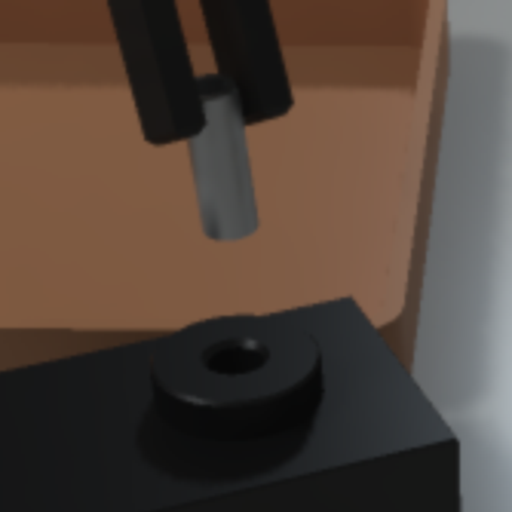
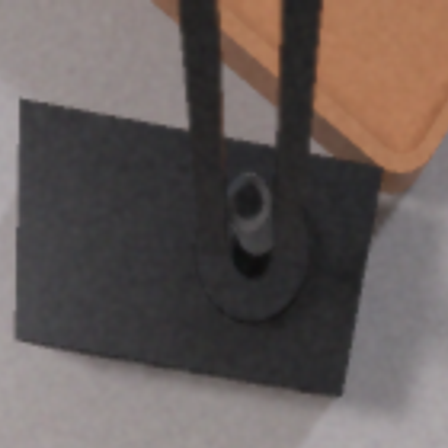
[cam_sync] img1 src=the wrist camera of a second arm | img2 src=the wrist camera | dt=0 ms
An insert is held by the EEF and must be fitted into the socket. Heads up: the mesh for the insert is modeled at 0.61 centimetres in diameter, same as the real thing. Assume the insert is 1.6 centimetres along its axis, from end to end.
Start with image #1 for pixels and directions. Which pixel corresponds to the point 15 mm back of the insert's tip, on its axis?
(208, 92)
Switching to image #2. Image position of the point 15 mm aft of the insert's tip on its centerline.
(248, 203)
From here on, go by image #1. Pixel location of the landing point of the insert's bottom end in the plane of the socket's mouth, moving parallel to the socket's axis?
(243, 349)
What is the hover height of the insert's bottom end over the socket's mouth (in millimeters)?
15.0 mm
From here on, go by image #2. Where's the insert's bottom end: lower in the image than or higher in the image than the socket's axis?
Higher
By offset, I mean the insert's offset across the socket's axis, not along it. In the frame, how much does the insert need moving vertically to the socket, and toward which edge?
0.8 mm, toward the bottom edge
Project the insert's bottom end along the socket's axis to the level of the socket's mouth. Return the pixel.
(260, 248)
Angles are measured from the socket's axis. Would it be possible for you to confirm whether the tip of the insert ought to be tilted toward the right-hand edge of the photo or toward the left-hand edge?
It ought to be tilted toward the left-hand edge.
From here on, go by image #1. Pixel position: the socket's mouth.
(235, 356)
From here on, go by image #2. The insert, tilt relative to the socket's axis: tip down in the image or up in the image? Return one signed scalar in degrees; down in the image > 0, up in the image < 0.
0
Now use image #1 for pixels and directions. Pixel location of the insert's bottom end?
(230, 226)
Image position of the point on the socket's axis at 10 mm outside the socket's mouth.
(226, 275)
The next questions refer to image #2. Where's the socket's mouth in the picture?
(251, 254)
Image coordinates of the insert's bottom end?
(257, 229)
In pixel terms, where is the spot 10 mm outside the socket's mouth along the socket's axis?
(249, 242)
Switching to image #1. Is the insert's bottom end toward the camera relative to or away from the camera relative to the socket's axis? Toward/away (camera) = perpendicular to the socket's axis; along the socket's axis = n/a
Away
